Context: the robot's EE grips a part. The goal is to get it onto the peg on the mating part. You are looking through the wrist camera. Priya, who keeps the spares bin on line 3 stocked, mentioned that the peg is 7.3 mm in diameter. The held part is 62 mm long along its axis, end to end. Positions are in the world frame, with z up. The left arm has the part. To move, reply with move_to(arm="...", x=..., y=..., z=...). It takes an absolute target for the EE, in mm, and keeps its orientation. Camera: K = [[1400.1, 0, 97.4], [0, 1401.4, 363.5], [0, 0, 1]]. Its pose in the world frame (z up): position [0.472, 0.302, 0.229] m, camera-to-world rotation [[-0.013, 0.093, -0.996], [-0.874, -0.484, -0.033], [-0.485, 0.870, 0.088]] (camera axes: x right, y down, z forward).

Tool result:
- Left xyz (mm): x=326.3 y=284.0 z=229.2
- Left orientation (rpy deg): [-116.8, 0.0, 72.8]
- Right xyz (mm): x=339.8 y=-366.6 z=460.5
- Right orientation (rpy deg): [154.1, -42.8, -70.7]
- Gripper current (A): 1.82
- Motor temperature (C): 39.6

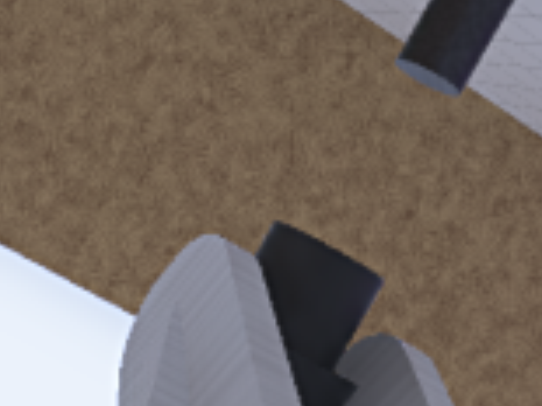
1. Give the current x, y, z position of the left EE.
x=326.3 y=284.0 z=229.2

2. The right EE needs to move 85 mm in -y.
move_to(arm="right", x=339.8, y=-451.6, z=460.5)
